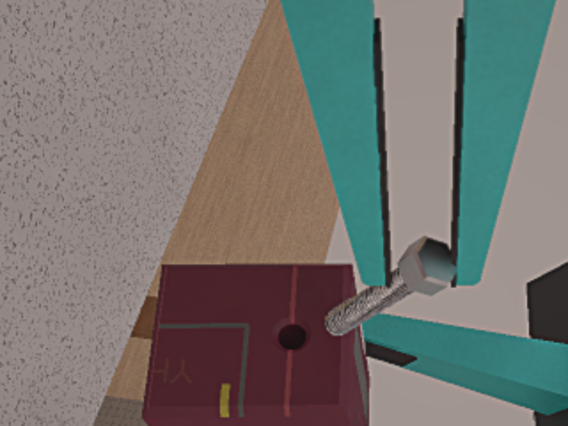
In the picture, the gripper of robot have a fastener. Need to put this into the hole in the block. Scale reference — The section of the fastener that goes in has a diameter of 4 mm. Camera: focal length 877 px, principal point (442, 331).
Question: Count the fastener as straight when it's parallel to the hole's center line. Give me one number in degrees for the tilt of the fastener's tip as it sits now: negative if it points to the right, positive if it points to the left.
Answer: +32°
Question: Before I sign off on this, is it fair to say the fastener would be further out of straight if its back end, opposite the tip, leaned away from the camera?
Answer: No
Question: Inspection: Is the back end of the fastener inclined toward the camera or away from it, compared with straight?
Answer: The back end is inclined 14° toward the camera.
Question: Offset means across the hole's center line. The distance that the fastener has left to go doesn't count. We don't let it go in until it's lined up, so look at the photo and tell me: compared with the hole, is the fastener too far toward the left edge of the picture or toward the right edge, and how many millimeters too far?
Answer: Toward the right edge, 7 mm
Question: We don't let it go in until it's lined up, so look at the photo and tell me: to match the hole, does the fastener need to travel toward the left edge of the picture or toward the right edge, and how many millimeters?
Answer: Toward the left edge, 7 mm
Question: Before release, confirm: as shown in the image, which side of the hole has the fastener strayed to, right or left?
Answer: Right
